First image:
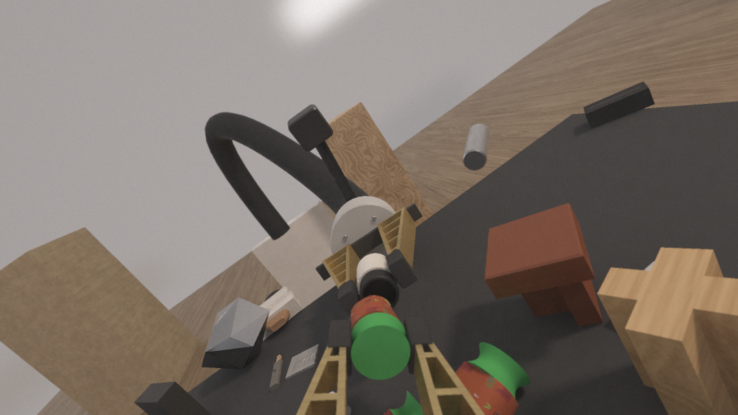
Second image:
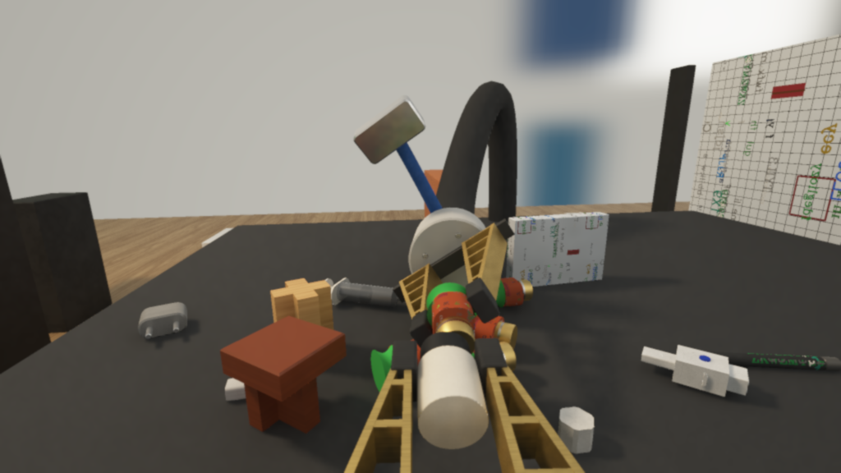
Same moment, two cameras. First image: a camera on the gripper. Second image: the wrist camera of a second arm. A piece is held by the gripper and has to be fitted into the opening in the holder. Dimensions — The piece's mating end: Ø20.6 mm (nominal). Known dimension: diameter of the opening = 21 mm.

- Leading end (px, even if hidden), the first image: (374, 311)
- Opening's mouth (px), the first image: (379, 295)
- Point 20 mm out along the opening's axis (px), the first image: (382, 309)
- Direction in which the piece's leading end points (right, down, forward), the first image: [-0.05, -0.16, 0.99]
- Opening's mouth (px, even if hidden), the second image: (444, 351)
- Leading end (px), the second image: (456, 346)
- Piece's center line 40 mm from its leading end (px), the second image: (449, 305)
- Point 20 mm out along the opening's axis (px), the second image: (442, 328)
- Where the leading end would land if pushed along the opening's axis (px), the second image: (458, 356)
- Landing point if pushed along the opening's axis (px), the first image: (373, 304)
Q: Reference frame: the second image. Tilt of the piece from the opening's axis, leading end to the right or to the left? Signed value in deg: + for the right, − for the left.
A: 0
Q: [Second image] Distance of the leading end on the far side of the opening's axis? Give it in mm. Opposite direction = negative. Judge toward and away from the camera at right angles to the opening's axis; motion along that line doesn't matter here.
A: 4.1
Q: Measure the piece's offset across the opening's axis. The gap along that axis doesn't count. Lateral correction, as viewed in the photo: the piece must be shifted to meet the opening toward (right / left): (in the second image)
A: Left
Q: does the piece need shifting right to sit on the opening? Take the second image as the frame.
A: no
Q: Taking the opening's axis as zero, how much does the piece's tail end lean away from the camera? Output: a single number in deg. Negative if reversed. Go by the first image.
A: 0
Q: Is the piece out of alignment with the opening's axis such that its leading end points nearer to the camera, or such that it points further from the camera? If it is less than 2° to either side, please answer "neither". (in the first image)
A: neither
